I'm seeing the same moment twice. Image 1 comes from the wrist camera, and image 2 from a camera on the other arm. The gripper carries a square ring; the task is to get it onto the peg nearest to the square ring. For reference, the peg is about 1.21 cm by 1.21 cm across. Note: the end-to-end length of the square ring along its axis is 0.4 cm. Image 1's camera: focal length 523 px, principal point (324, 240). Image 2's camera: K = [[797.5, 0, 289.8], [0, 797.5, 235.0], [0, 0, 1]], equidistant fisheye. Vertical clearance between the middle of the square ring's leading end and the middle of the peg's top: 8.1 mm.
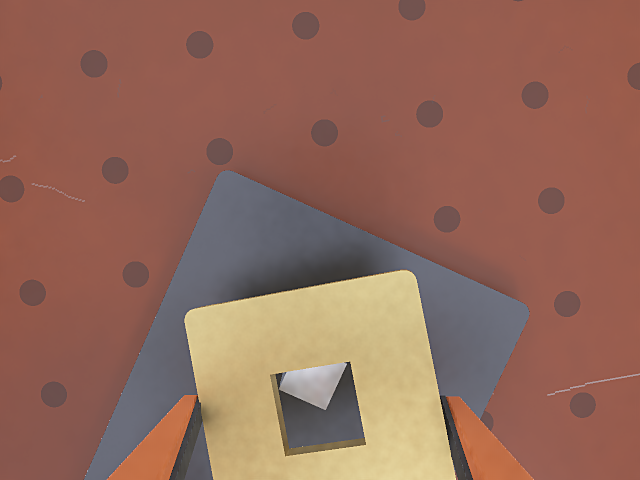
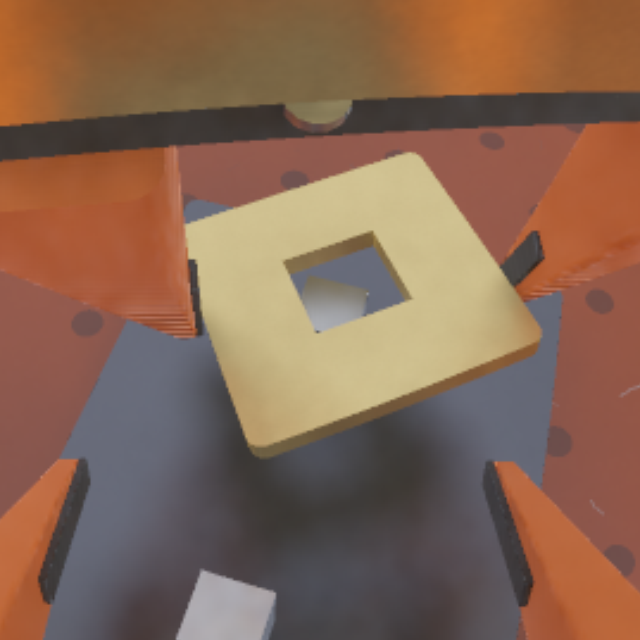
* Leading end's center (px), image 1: (320, 403)
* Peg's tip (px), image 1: (312, 376)
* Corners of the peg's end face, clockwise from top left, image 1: (299, 343), (346, 364), (325, 410), (278, 389)
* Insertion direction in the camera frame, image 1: [0.00, -0.05, 1.00]
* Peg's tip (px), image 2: (330, 306)
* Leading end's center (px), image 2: (347, 294)
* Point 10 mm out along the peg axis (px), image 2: (334, 274)
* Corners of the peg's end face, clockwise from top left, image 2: (308, 274), (369, 290), (354, 340), (291, 323)
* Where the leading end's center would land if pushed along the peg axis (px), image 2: (343, 320)
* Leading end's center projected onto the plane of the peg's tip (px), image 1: (320, 390)

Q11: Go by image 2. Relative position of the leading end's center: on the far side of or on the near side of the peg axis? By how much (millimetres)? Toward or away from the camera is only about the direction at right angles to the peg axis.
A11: 2.7 mm to the near side

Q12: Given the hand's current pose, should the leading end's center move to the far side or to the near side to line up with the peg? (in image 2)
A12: Far side

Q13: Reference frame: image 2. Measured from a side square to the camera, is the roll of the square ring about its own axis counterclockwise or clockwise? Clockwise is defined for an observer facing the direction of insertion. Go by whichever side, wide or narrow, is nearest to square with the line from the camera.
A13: Counterclockwise

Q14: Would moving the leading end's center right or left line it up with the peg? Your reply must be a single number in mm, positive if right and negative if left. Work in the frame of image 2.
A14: -2.7

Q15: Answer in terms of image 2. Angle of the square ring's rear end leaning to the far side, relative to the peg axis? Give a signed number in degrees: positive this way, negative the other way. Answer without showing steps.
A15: 1

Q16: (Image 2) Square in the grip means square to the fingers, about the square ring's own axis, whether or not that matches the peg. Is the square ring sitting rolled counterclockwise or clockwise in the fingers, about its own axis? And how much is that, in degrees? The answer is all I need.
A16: 11° counterclockwise

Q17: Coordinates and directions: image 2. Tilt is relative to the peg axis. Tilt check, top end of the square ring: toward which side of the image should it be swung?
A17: Right

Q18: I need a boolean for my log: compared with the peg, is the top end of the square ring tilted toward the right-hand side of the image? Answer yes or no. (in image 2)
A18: no

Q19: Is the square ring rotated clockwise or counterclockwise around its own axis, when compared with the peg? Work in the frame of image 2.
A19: Counterclockwise

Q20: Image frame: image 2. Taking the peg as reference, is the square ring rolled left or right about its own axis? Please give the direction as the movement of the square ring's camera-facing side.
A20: Right

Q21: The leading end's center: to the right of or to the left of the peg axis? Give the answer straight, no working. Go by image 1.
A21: Right

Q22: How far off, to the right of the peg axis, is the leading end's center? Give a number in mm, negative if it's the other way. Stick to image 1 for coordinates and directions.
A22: 2.0

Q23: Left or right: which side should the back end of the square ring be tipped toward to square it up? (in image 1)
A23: Right

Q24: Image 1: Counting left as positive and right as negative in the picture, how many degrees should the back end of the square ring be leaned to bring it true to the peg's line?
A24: -8°
